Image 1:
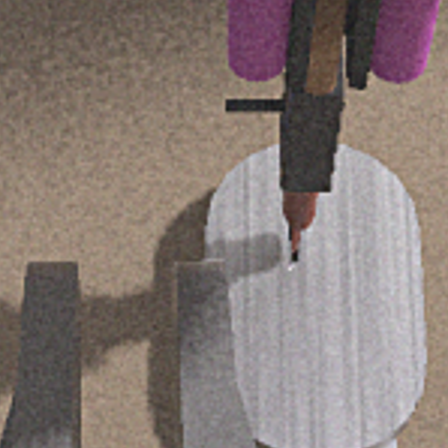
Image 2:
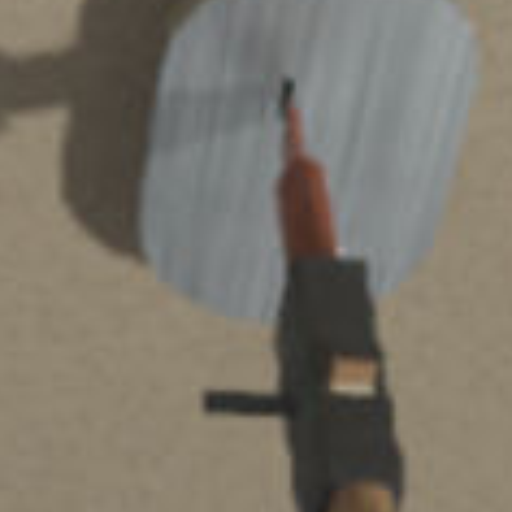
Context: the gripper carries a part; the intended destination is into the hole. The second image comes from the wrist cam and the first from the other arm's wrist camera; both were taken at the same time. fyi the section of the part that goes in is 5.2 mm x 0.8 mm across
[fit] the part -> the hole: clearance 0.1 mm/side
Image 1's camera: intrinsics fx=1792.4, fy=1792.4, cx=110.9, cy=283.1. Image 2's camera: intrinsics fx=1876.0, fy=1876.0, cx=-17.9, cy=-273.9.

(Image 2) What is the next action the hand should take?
It's lined up and straight, so push it straight in.
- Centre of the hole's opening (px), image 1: (294, 245)
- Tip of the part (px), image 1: (295, 236)
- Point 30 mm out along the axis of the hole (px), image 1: (311, 101)
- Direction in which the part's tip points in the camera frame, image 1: [0.03, 0.48, 0.88]
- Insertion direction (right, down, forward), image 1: [0.03, 0.48, 0.88]
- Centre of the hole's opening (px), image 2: (286, 100)
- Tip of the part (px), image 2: (289, 119)
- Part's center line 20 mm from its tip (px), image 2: (322, 325)
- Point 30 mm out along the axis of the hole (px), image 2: (337, 421)
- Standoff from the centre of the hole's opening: 2.1 mm
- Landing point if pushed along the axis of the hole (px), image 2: (286, 100)
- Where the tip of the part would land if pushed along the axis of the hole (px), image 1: (294, 245)
